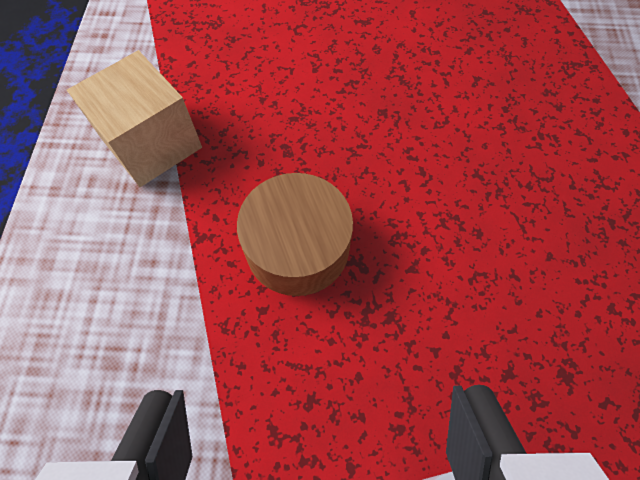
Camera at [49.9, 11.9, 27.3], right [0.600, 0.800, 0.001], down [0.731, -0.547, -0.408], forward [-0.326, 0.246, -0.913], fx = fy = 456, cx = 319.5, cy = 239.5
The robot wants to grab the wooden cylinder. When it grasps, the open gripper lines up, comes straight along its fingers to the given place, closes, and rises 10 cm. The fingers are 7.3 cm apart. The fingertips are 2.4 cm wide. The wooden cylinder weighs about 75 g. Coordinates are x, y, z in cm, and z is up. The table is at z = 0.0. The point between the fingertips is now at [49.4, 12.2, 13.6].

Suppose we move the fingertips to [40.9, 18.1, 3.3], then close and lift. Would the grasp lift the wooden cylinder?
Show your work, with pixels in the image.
Open fingertips: [250, 238] and [376, 236]
Their height above the table: 3.3 cm
Way in: a finger hits the wooden cylinder at [248, 256].
Answer: No
